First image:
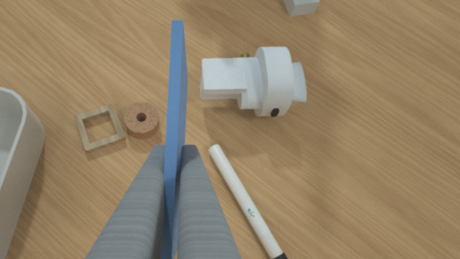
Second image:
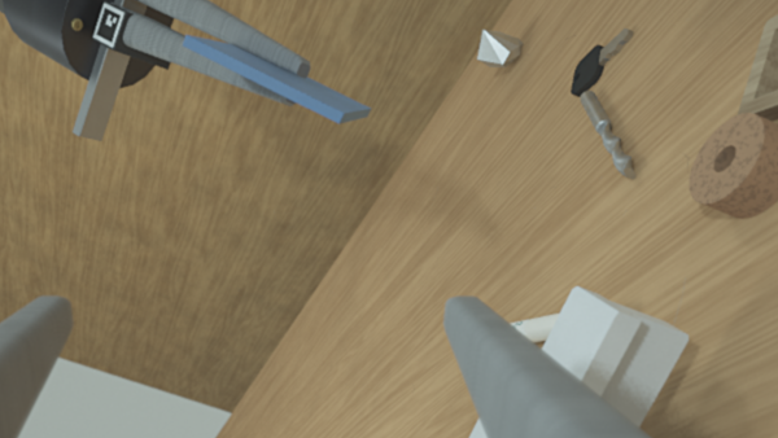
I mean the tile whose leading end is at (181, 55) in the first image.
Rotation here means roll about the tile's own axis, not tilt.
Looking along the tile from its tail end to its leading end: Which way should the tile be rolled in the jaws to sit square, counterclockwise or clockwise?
clockwise
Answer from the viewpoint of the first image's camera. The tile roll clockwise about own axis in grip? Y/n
no
